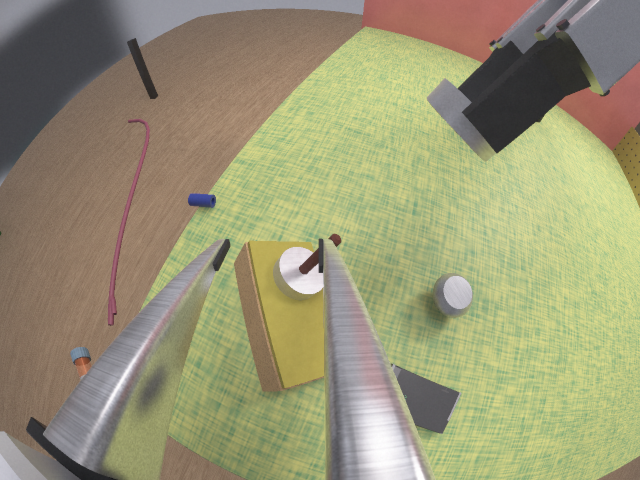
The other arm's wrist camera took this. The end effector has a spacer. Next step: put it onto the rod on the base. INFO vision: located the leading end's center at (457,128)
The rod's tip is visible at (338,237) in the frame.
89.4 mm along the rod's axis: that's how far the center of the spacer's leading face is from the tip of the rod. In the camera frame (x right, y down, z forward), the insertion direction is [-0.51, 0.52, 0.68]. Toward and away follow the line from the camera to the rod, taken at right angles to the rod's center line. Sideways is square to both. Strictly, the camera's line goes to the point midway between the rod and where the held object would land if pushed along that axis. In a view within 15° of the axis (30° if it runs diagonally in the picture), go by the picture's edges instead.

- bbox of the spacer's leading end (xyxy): [426, 97, 485, 161]
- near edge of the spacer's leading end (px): (455,131)
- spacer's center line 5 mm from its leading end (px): (465,121)
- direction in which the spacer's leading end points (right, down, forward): [-0.49, 0.50, 0.71]
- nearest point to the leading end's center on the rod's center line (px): (453,125)
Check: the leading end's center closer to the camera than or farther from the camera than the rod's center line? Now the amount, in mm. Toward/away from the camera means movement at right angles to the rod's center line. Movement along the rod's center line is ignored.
farther, 3 mm
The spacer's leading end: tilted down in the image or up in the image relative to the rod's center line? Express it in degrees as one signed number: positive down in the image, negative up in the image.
-0.4
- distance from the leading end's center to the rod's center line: 4 mm
